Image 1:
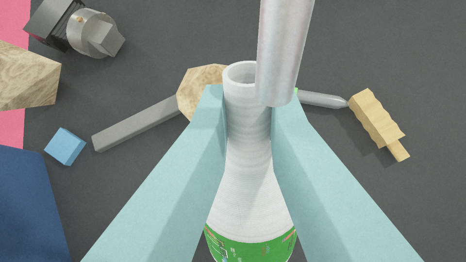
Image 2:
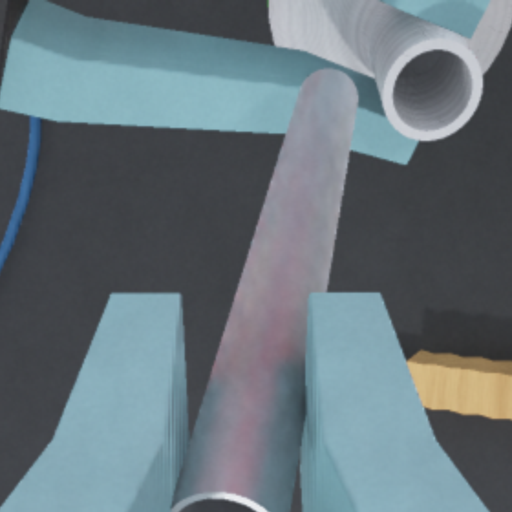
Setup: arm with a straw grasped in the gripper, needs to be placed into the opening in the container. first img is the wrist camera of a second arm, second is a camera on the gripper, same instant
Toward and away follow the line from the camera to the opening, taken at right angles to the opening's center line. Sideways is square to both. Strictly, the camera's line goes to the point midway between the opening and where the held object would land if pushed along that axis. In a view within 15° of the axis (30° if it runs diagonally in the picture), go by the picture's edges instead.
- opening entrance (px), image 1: [247, 72]
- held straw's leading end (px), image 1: [273, 93]
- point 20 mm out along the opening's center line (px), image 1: [246, 8]
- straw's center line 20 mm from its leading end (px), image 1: [284, 21]
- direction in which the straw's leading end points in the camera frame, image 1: [0.01, 0.64, 0.77]
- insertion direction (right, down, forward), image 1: [0.05, 0.74, 0.67]
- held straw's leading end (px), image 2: [327, 100]
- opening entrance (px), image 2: [432, 91]
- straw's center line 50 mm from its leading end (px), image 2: [297, 225]
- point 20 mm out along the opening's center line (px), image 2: [450, 133]
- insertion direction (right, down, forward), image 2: [0.03, -0.66, 0.75]
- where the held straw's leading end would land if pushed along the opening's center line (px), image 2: [326, 94]
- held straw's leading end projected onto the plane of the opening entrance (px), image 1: [272, 102]
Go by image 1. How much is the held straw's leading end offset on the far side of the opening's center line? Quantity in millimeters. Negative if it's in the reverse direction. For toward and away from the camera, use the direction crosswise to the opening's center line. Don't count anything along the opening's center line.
-16.8
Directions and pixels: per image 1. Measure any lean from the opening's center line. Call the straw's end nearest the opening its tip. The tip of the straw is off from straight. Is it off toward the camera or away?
away
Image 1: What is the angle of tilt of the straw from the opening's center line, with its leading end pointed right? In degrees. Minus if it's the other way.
-3.0
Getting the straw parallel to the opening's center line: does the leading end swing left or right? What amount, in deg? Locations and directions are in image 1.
right, 3.0°
